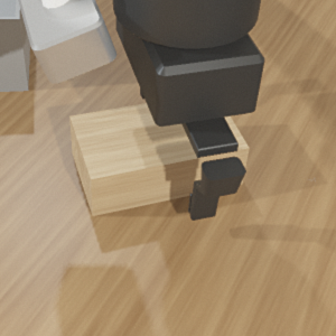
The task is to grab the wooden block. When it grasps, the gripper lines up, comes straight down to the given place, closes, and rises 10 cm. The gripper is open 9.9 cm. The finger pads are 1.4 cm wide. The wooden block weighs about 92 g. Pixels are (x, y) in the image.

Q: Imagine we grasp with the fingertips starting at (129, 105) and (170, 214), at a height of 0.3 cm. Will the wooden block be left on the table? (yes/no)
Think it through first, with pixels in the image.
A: Way in: clear.
The fingers overlap it by 2.7 cm from their tips.
Width at the pads: 5.3 cm
Once gripped, the pads press on it head-on.
Weight: about 92 g
Center of mass: (156, 150), 0.3 cm horizontally from the middle of where it's gripped
The pads can hold that.
Answer: no
